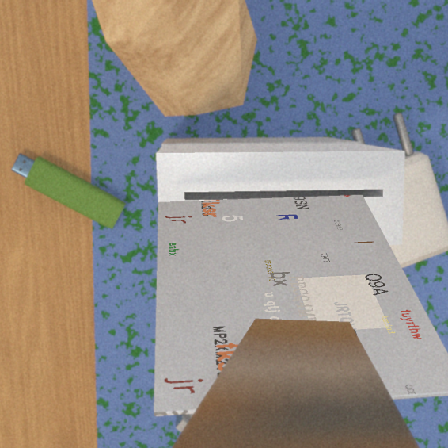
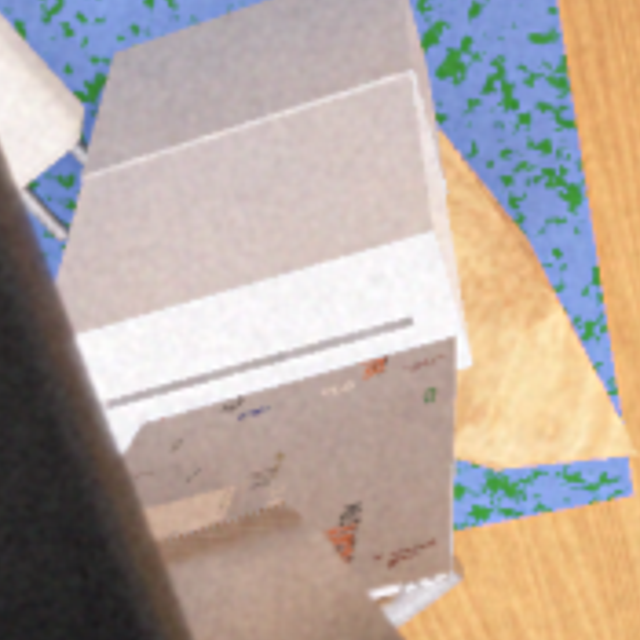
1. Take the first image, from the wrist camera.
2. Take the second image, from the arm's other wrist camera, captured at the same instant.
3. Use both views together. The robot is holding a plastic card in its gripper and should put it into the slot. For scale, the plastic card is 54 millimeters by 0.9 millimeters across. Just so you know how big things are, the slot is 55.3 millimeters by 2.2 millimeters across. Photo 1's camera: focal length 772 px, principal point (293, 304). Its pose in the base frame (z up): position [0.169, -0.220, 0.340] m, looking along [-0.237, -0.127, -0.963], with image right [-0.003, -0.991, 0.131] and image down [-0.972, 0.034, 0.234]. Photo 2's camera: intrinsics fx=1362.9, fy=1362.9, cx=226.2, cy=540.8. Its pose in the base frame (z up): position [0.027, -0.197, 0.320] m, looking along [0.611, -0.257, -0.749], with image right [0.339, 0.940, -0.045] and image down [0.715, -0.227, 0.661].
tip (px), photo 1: (262, 199)
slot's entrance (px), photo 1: (285, 194)
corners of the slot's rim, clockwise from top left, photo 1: (185, 192), (382, 189), (382, 196), (185, 200)
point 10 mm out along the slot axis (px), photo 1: (290, 198)
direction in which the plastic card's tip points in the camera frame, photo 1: [-0.14, -0.52, 0.84]
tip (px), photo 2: (294, 382)
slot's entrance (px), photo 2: (254, 364)
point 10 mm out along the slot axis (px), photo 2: (252, 398)
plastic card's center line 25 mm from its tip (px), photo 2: (275, 435)
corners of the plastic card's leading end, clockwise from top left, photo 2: (149, 420), (447, 336), (449, 342), (151, 425)
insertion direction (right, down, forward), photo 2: [0.04, -0.66, 0.75]
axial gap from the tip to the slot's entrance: 9.1 mm
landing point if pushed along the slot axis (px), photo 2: (295, 351)
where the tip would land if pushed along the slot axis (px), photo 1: (259, 196)

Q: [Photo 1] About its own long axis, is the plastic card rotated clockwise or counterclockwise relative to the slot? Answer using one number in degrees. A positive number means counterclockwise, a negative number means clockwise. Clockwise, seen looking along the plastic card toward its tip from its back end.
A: 1

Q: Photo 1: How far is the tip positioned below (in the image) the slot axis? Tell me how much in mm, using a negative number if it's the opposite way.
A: 0.4

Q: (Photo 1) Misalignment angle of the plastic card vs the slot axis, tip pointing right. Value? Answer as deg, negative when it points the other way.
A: -1

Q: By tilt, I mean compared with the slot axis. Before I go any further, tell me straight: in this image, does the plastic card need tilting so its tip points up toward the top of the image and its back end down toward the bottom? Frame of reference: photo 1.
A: No

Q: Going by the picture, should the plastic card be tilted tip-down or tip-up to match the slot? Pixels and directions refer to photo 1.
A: tip-down
